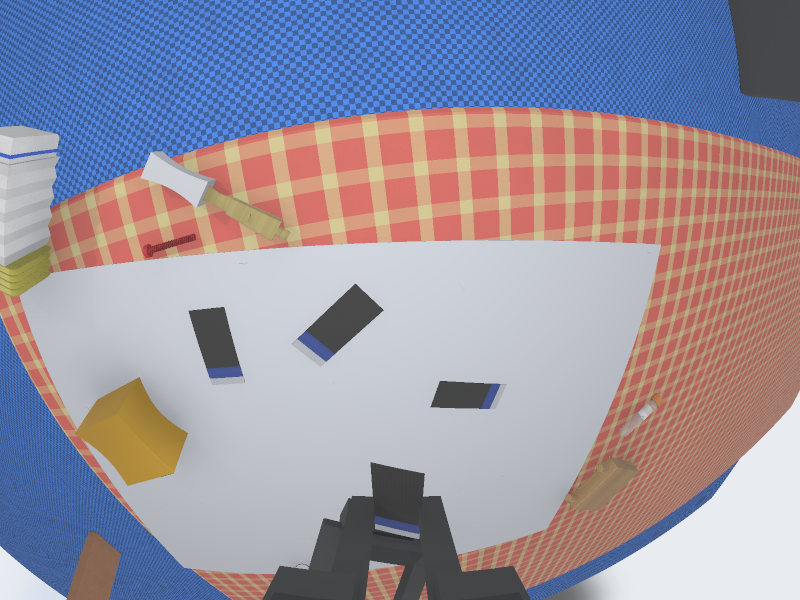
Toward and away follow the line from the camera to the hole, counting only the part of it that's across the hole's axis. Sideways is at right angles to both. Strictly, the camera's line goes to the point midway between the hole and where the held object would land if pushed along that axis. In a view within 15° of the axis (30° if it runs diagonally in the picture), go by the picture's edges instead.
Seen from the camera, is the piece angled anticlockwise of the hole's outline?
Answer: No
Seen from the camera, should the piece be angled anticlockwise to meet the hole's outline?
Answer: Yes
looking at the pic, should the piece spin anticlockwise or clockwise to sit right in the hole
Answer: anticlockwise
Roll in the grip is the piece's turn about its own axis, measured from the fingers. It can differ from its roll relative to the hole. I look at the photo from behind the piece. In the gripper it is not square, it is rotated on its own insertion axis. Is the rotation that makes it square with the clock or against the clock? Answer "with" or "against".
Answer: against
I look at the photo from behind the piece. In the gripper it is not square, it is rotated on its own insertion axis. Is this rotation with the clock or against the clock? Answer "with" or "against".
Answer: with
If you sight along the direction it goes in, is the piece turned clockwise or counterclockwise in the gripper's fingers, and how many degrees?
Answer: Clockwise, 16 degrees
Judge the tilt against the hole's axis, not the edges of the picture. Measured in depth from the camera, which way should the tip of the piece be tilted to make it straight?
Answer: Toward the camera
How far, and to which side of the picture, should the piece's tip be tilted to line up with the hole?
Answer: 18° to the left
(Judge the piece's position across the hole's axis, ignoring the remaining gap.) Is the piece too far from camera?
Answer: No
